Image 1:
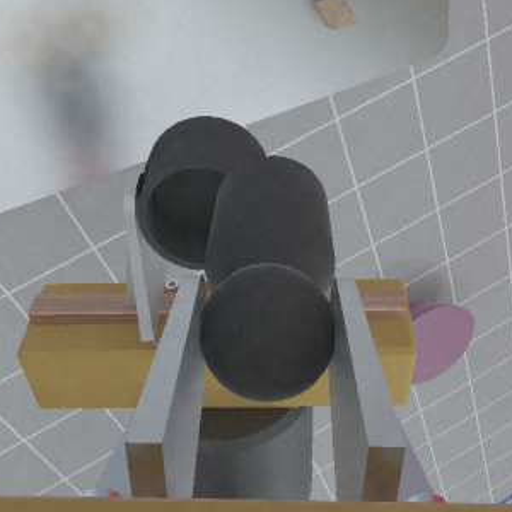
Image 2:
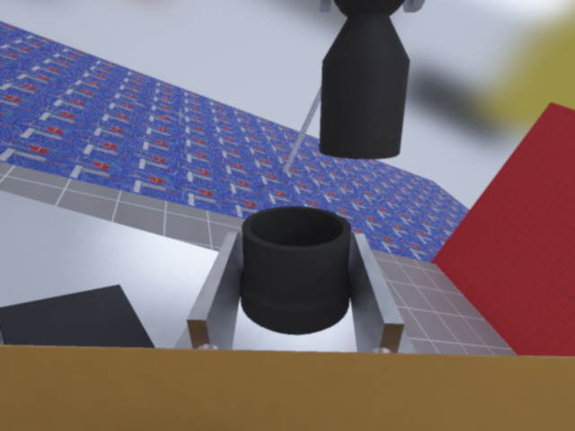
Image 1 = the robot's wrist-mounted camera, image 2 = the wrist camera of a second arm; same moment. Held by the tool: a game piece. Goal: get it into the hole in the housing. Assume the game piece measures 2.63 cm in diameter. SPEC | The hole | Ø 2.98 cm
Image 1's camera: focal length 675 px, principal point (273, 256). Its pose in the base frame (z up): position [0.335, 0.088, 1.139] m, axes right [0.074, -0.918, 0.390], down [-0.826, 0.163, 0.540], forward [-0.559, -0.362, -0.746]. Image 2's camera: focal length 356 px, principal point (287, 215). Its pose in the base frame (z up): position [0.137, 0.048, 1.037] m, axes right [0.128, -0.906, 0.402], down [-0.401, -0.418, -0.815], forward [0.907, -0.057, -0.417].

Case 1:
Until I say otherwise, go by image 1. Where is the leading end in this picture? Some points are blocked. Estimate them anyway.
(272, 207)

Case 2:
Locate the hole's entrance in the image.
(200, 217)

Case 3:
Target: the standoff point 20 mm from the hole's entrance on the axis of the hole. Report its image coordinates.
(192, 257)

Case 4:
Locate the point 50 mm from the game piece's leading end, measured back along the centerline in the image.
(267, 331)

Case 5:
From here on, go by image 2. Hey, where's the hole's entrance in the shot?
(296, 225)

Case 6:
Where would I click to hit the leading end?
(358, 152)

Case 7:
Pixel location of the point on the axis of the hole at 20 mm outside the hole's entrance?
(298, 163)

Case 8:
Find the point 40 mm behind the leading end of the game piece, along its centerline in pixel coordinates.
(368, 16)

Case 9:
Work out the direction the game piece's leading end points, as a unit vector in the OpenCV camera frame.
[-0.01, 0.94, 0.33]

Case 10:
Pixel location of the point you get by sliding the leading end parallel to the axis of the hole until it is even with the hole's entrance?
(353, 210)

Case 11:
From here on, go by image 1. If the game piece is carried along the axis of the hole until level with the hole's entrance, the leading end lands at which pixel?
(272, 169)

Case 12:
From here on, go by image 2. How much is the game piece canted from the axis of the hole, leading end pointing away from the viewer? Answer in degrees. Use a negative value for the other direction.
-3

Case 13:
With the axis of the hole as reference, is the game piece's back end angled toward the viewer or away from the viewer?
away

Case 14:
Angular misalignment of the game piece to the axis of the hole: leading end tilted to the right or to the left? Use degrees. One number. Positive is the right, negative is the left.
1

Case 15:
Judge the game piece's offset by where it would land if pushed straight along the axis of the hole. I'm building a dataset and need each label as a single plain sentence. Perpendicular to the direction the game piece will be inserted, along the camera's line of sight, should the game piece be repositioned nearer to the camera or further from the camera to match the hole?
It should be repositioned nearer to the camera.

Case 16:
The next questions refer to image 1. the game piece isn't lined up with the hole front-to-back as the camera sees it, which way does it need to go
back, away from the camera

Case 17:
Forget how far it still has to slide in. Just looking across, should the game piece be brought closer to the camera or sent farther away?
farther away
